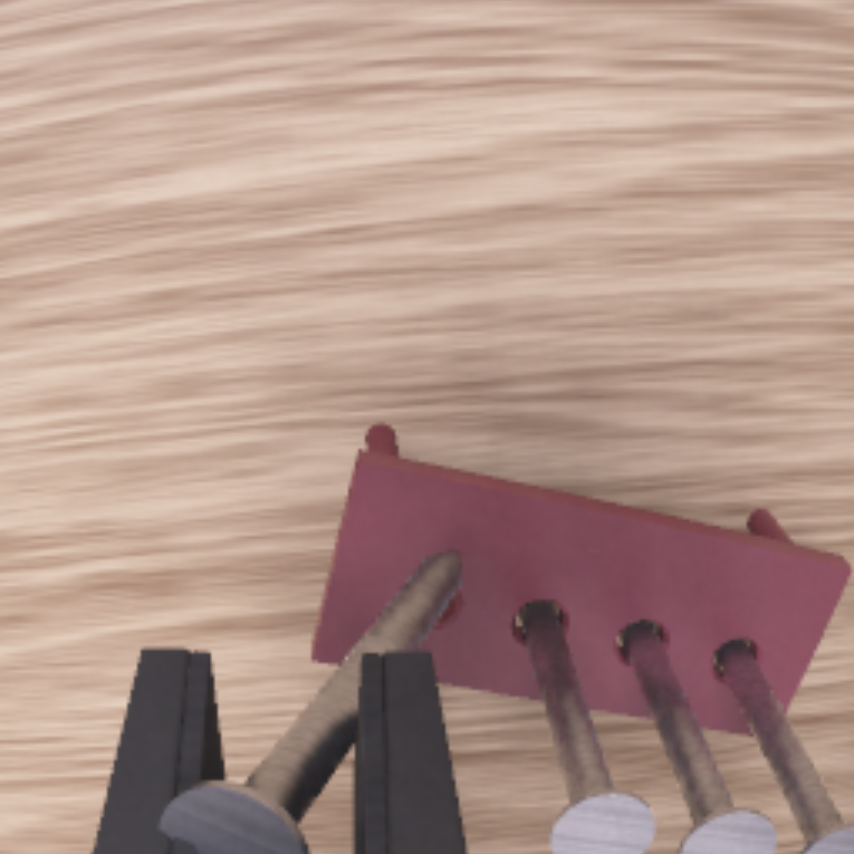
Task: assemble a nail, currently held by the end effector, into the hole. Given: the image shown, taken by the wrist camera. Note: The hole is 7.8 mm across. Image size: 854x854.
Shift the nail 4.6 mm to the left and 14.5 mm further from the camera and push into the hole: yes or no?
No. Tilt the nail's rear end 18 deg to the right and 12 deg further from the camera, pivoting on its tip. Then make that move, and slide it straight in.
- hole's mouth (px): (433, 604)
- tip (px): (456, 553)
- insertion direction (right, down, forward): [0.01, -0.50, 0.87]
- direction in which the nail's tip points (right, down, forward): [0.35, -0.36, 0.87]
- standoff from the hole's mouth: 12.7 mm
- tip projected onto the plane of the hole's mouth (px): (447, 512)
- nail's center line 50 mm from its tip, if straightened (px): (507, 795)
